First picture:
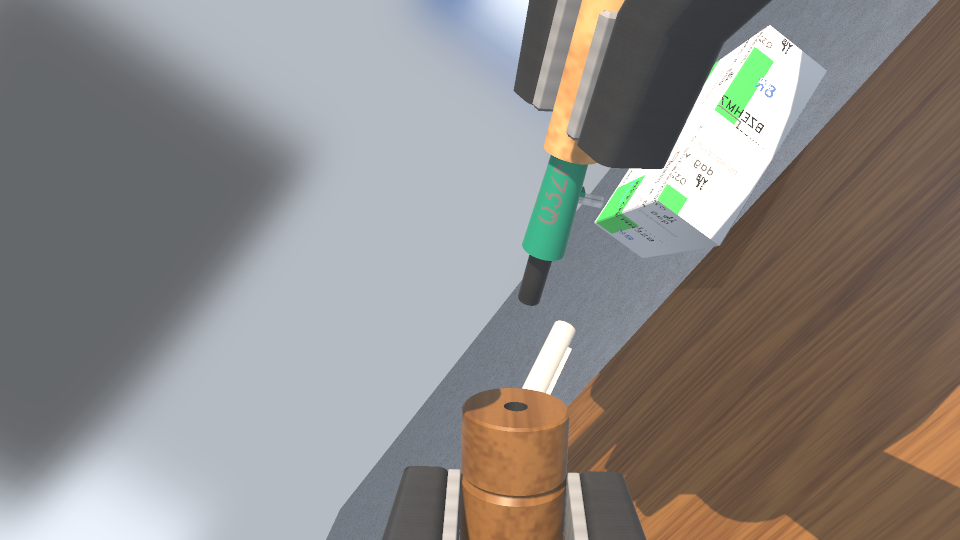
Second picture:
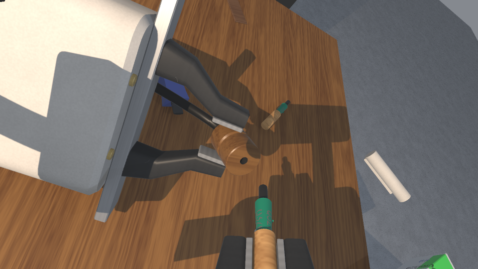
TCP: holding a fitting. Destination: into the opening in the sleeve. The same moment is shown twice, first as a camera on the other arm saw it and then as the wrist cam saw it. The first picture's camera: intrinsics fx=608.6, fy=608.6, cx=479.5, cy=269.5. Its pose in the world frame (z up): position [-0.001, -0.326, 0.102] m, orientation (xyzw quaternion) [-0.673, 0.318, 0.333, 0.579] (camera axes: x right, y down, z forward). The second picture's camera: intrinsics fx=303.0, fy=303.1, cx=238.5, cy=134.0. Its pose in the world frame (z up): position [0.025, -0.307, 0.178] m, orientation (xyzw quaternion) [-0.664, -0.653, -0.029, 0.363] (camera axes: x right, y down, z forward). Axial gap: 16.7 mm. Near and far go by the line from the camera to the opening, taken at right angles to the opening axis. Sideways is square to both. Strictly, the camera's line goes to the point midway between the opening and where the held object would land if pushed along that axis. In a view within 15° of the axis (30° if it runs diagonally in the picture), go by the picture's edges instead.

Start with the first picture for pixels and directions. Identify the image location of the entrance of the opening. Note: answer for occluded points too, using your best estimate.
(515, 406)
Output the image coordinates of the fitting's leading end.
(528, 299)
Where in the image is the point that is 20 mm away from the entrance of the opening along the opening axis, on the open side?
(520, 281)
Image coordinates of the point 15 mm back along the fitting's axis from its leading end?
(553, 215)
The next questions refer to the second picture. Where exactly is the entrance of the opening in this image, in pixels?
(243, 160)
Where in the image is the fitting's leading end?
(263, 187)
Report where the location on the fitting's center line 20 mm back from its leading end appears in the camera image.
(263, 225)
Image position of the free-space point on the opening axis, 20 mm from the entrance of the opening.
(263, 189)
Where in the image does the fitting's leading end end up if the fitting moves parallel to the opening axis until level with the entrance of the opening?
(246, 164)
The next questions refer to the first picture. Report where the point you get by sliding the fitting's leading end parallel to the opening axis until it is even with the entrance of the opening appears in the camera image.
(524, 401)
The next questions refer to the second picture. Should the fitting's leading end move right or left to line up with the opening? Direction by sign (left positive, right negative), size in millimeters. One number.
0
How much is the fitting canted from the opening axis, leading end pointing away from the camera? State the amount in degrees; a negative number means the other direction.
12
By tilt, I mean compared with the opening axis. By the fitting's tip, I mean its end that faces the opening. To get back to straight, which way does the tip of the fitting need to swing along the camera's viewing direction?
Toward the camera
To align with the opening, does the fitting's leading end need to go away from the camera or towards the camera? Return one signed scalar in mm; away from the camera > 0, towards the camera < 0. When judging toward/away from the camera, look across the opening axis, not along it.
-3
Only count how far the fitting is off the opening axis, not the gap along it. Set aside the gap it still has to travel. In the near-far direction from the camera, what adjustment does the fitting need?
Move it nearer the camera.
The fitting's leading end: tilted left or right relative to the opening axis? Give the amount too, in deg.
22 deg right
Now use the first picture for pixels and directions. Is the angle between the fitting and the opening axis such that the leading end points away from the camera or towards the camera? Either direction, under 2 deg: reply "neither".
away
